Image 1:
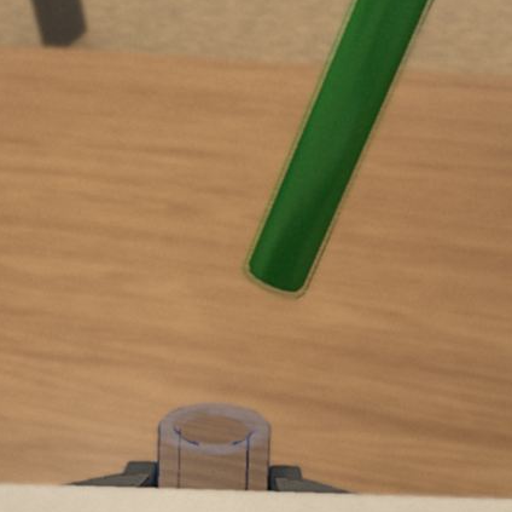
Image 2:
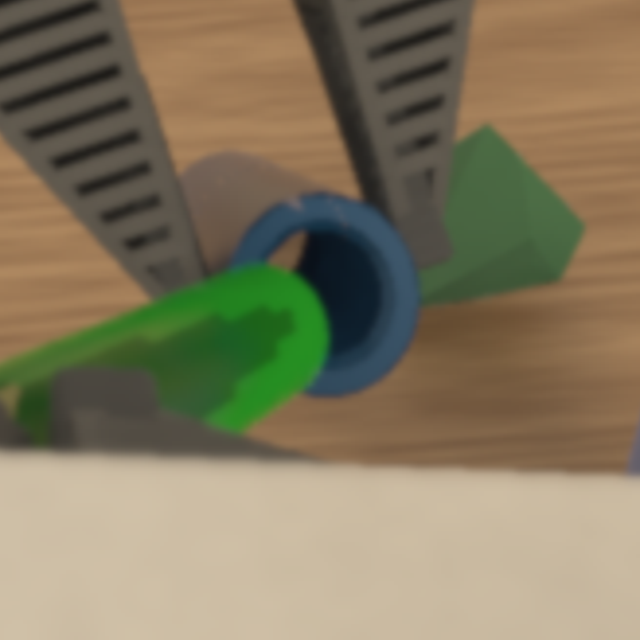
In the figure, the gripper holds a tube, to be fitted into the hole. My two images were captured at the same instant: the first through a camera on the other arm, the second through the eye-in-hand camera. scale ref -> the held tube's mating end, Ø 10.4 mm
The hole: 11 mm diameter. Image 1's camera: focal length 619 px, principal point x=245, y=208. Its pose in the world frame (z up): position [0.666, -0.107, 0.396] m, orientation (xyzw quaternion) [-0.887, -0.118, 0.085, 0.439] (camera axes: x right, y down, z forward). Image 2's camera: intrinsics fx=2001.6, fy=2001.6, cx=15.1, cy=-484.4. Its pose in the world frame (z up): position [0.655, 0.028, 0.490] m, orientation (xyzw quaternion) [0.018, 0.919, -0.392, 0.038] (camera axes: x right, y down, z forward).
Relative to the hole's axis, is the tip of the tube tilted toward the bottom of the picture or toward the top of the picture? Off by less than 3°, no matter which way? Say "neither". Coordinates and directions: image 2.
neither
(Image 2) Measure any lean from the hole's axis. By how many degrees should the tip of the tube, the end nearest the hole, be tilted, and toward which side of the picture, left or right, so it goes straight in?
21° to the left
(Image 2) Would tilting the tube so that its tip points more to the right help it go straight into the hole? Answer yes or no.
no
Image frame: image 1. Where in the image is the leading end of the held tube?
x=271, y=283
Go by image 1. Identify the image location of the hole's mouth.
x=214, y=424
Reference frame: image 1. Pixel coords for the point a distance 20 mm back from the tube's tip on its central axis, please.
x=324, y=159
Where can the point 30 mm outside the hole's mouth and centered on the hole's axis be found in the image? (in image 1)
x=220, y=234
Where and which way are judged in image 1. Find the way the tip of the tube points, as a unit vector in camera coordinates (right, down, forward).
[-0.37, 0.91, 0.20]
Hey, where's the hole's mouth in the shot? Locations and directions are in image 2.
x=324, y=294
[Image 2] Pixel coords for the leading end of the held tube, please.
x=265, y=330
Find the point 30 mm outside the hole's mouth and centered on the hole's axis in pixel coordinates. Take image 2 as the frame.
x=387, y=342
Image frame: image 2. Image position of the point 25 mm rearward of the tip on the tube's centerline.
x=180, y=377
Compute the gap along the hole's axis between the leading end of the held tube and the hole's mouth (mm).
23
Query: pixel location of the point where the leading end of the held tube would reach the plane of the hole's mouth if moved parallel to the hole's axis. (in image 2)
x=231, y=295
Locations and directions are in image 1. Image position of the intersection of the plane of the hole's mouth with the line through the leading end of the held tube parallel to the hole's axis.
x=266, y=433
